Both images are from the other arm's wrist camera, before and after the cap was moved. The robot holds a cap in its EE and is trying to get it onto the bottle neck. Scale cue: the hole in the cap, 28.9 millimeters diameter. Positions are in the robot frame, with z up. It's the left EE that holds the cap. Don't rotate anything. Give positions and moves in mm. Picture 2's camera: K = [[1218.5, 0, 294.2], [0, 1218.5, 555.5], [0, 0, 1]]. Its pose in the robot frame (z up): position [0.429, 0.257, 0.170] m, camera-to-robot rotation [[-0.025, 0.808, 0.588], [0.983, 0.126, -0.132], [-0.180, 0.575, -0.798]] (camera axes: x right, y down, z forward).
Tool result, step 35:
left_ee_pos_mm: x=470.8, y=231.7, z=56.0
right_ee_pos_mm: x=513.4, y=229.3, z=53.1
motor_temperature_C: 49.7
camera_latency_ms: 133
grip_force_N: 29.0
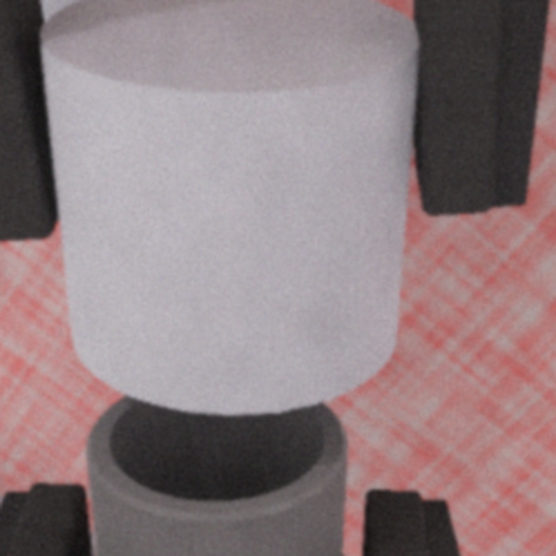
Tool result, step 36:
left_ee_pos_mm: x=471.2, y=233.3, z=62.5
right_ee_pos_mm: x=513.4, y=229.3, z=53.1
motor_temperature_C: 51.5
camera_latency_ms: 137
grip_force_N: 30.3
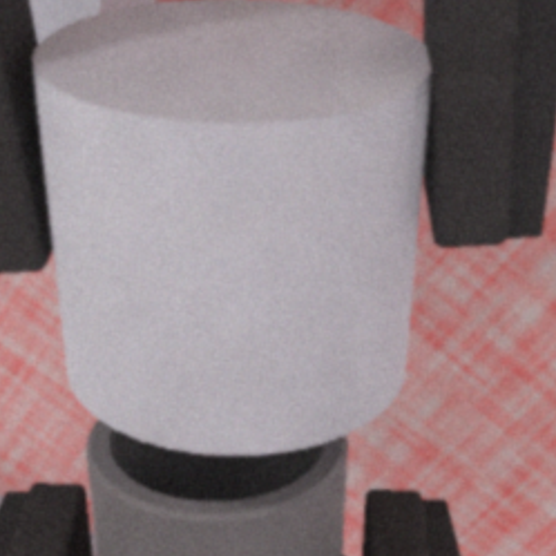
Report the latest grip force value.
30.3 N

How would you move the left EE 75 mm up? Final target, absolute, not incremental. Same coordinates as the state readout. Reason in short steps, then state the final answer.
Now at x=471.2, y=233.3, z=62.5
Move by x=0.0, y=0.0, z=75.0
x: 471.2 + 0.0 = 471.2
y: 233.3 + 0.0 = 233.3
z: 62.5 + 75.0 = 137.5
Final answer: x=471.2, y=233.3, z=137.5

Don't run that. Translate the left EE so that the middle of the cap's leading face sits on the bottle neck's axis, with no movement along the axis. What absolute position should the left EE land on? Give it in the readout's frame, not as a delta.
x=471.3, y=231.5, z=64.3
